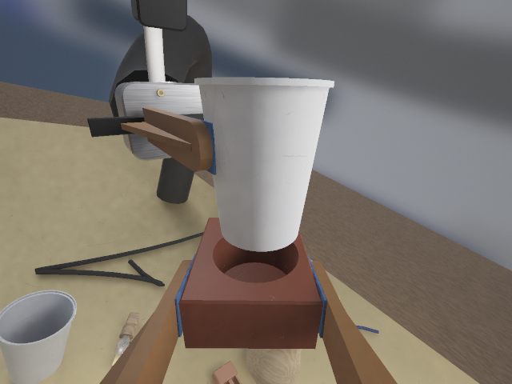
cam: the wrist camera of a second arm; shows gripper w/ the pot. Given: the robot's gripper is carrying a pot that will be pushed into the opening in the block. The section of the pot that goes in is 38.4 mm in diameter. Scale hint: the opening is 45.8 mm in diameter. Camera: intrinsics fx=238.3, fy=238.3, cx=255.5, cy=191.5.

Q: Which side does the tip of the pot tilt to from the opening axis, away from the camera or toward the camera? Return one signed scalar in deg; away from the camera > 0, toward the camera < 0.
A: 0

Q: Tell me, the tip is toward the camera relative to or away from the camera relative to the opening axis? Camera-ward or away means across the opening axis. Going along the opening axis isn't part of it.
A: toward

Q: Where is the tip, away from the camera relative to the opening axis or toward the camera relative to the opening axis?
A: toward

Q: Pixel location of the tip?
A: (259, 227)

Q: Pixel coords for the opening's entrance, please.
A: (255, 251)

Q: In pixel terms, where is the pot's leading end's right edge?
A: (297, 228)

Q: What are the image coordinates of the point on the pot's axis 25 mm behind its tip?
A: (261, 181)

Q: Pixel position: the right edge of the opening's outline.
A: (298, 252)

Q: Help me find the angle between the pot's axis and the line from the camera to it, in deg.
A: 58

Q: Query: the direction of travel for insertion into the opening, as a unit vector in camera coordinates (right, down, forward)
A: [-0.02, 0.92, 0.40]

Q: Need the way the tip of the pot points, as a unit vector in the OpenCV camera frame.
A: [-0.02, 0.92, 0.39]

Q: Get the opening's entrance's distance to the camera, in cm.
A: 13.2 cm

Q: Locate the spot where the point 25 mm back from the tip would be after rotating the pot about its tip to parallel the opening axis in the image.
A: (261, 181)

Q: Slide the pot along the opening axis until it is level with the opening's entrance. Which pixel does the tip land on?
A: (258, 253)

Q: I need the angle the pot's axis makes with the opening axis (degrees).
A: 0
